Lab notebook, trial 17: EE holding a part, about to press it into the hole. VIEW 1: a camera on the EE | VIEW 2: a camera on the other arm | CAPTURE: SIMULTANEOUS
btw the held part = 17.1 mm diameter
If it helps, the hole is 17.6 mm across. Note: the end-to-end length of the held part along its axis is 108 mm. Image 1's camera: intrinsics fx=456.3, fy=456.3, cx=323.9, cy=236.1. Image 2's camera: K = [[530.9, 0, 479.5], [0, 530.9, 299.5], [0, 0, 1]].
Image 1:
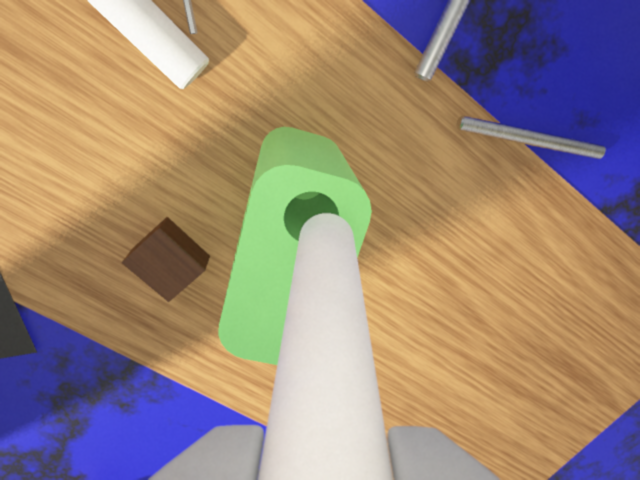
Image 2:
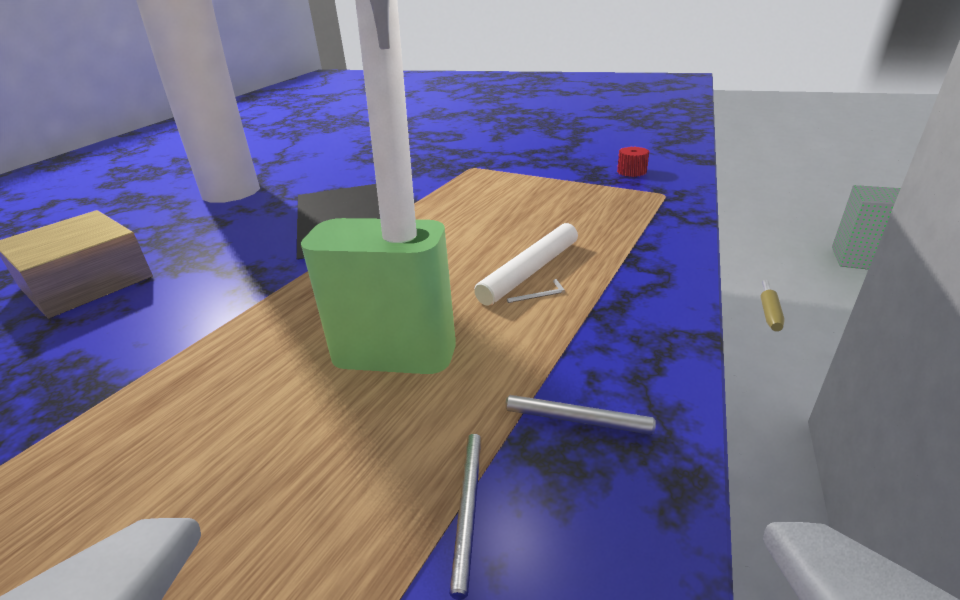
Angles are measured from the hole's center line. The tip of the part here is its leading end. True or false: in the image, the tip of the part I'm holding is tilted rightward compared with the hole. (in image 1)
True
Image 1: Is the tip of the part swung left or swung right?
It's swung right.
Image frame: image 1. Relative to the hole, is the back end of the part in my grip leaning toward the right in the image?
No
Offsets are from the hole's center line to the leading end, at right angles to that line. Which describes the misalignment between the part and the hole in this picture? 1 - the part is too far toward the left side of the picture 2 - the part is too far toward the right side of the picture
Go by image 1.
2
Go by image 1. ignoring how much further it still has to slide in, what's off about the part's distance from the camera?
it's too far
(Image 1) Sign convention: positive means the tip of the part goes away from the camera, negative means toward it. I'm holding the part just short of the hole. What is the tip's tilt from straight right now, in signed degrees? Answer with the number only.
3
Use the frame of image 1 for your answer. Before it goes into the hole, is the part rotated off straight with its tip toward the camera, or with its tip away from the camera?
It's rotated with its tip away from the camera.
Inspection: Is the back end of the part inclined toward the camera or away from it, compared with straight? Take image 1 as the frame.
The back end is inclined 3° toward the camera.
